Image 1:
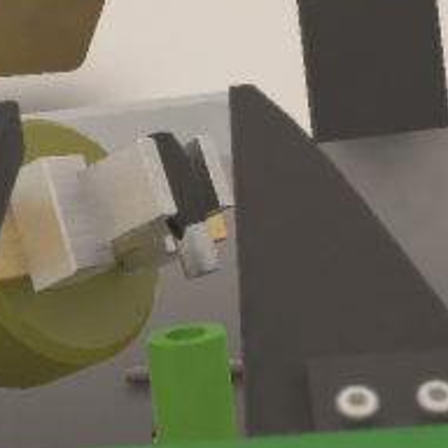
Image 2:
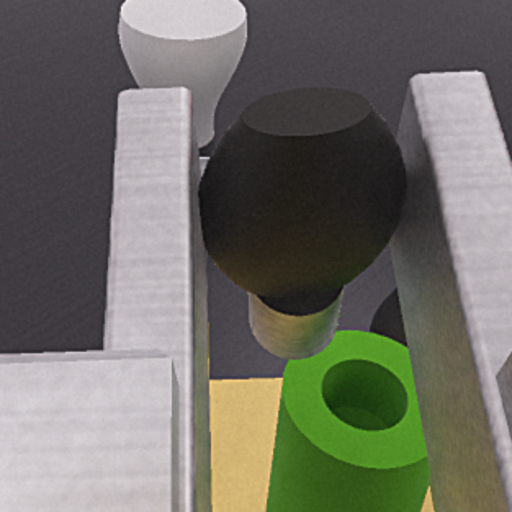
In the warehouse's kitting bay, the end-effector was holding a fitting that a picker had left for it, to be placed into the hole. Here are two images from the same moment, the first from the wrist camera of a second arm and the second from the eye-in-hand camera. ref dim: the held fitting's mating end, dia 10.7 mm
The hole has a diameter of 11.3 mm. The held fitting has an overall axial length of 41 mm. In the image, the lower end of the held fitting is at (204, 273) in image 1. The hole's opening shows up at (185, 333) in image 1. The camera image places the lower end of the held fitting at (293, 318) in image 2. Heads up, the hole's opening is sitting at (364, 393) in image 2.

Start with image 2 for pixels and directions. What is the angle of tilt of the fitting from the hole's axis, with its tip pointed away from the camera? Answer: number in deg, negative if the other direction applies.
+21
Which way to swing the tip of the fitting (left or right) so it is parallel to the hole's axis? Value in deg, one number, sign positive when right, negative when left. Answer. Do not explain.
0
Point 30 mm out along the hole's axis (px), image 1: (173, 222)
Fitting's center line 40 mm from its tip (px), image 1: (160, 139)
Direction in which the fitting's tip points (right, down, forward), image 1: [0.32, 0.90, -0.30]
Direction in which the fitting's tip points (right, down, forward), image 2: [0.07, 0.61, 0.79]
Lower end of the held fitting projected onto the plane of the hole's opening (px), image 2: (283, 391)
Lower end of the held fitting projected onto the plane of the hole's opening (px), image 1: (209, 322)
